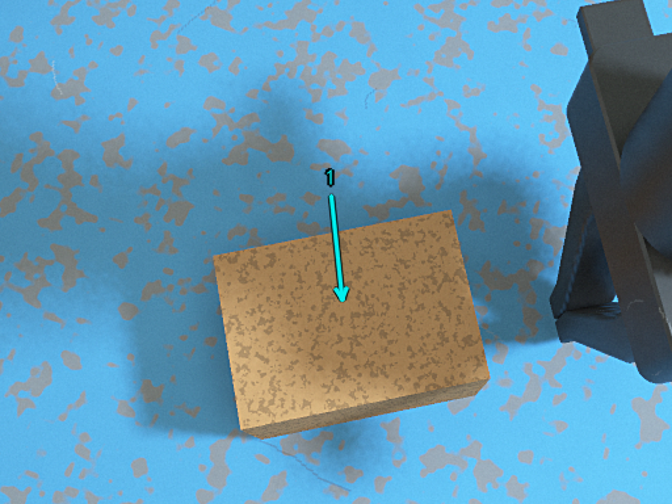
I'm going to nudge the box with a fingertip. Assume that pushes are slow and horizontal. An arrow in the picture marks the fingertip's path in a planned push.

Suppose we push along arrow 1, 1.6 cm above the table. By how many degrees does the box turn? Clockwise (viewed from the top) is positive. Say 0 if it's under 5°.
0
